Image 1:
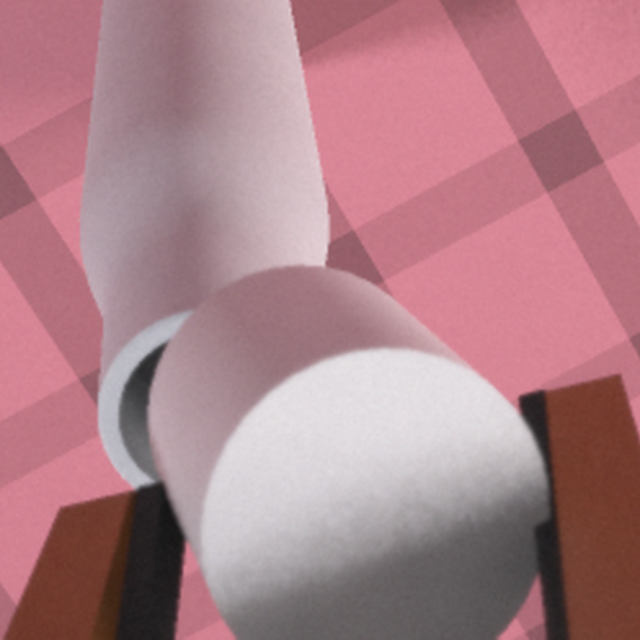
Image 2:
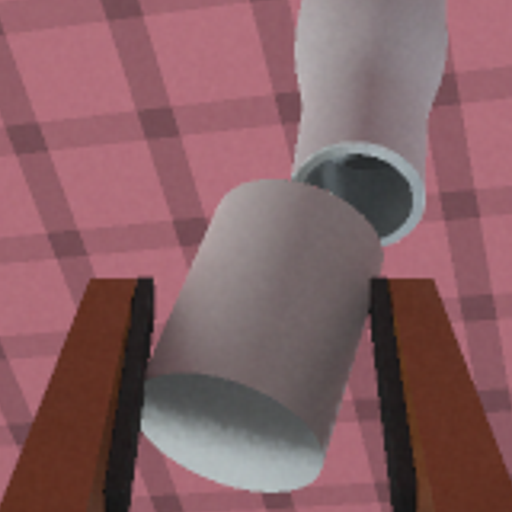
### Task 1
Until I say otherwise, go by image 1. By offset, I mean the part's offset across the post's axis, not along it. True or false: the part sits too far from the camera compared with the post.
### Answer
False

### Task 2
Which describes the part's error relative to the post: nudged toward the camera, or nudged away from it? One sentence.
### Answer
It's nudged toward the camera.

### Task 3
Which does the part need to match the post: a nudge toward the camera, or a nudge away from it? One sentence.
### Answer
It needs a nudge away from the camera.

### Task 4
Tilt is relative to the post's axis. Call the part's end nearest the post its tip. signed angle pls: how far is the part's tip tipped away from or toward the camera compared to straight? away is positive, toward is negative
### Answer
+12°

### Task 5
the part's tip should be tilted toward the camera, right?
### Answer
yes

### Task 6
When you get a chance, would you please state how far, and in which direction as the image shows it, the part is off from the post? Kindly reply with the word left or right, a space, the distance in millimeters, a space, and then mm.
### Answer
right 6 mm

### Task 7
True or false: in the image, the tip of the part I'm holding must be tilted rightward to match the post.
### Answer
True

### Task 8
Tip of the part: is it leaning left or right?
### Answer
Left.

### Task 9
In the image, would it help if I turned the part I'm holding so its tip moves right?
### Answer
Yes
